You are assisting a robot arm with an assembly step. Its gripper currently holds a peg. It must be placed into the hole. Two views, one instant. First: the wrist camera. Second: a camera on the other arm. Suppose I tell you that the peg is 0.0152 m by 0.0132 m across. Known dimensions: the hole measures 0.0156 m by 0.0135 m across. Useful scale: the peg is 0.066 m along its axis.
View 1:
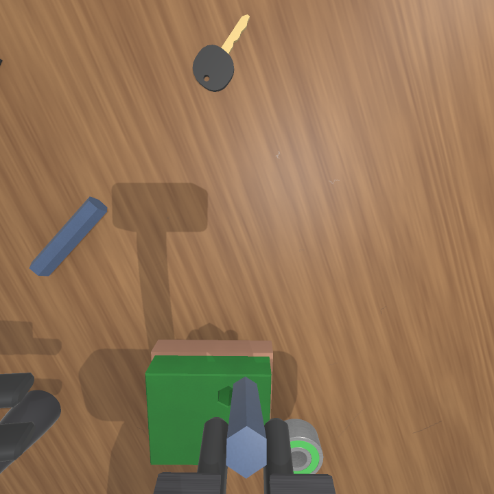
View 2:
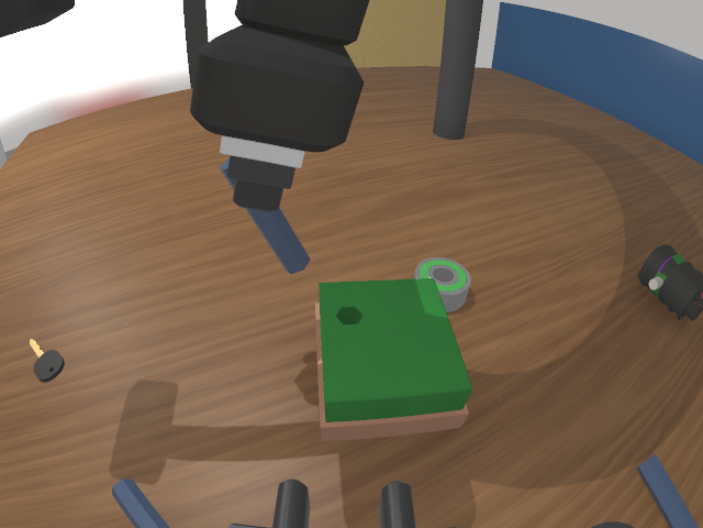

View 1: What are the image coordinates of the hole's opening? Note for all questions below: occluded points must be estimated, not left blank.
[228, 397]
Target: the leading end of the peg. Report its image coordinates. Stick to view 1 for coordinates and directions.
[245, 391]
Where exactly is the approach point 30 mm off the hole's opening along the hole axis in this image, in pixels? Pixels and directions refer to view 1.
[224, 435]
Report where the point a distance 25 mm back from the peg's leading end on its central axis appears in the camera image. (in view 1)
[245, 407]
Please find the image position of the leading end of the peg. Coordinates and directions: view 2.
[297, 264]
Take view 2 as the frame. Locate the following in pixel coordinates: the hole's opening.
[349, 314]
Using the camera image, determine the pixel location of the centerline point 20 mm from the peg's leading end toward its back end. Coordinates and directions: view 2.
[279, 236]
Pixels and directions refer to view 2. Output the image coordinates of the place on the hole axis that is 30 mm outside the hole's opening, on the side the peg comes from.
[351, 274]
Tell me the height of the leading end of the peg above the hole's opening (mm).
28 mm
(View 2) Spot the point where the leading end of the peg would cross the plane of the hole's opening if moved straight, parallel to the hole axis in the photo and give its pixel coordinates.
[300, 302]
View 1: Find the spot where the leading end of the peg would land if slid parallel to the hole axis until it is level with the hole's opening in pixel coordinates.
[245, 360]
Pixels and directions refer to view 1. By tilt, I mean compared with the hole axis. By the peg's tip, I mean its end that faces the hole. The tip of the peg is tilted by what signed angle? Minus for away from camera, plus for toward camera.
-24°
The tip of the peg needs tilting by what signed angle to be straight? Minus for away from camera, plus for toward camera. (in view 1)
+24°
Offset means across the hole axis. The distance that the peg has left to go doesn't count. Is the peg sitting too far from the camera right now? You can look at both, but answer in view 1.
No
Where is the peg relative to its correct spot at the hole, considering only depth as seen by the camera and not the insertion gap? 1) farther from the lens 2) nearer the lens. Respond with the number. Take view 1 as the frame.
2
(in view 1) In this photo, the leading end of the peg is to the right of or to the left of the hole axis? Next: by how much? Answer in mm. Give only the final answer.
Right, 10 mm
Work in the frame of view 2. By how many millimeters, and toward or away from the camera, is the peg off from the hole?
11 mm away from the camera.
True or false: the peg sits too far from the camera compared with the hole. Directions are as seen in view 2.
True
